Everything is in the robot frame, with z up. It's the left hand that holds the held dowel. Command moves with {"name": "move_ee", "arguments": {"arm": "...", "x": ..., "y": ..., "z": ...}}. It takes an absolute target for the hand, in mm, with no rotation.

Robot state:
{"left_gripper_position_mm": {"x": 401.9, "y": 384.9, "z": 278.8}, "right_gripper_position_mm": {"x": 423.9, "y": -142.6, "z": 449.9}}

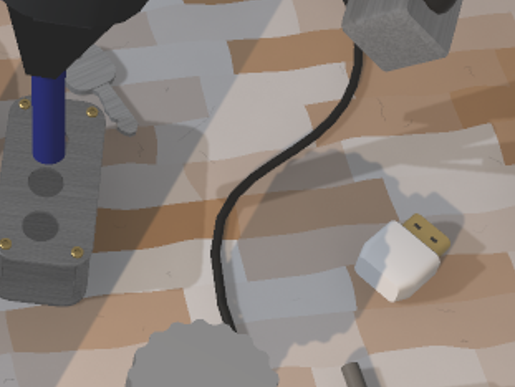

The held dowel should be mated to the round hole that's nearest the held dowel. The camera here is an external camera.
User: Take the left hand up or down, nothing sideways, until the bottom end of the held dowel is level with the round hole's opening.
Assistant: {"name": "move_ee", "arguments": {"arm": "left", "x": 401.9, "y": 384.9, "z": 259.6}}
